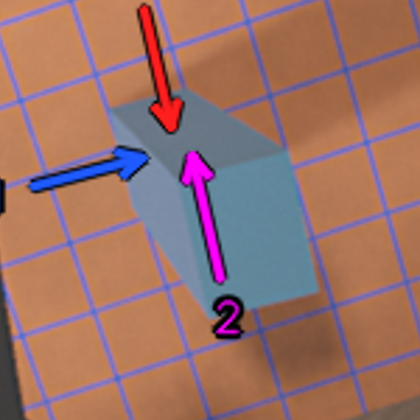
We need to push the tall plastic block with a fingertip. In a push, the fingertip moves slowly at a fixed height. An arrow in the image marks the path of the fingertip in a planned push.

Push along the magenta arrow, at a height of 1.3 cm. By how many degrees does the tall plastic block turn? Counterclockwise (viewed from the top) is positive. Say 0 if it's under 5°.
19
